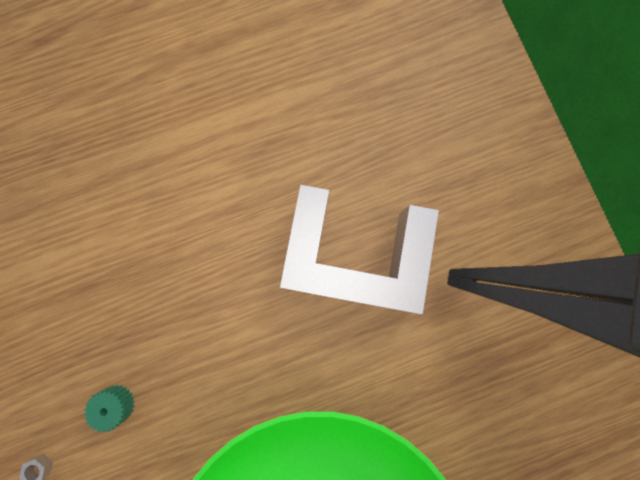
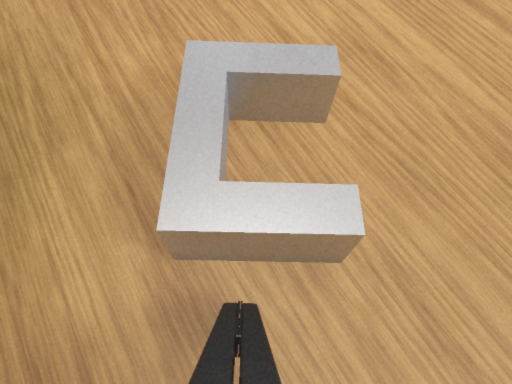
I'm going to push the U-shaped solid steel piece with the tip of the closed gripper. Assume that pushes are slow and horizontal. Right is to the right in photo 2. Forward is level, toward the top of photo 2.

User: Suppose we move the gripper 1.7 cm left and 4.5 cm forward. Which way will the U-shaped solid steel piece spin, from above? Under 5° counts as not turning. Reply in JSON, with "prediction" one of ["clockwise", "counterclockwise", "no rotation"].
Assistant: {"prediction": "clockwise"}
